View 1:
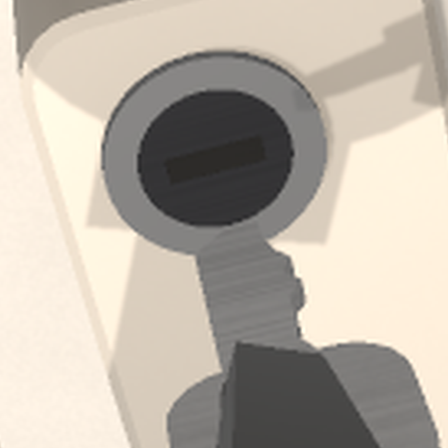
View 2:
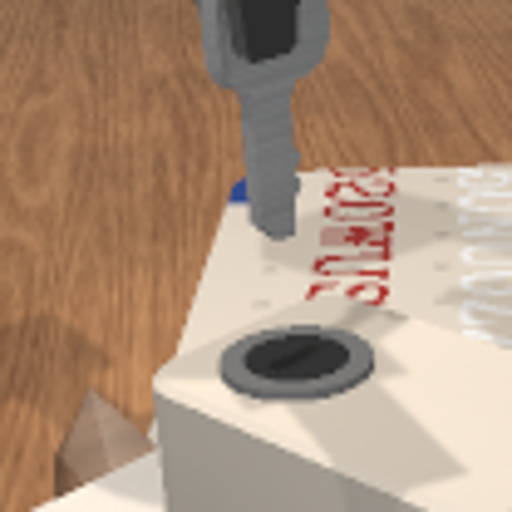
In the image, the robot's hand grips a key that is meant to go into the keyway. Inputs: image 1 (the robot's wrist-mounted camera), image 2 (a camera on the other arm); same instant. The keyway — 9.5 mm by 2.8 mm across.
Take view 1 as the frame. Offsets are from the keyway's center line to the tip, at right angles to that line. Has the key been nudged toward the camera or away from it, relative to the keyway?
Toward it
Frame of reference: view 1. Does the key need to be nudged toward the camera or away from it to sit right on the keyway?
Away from it
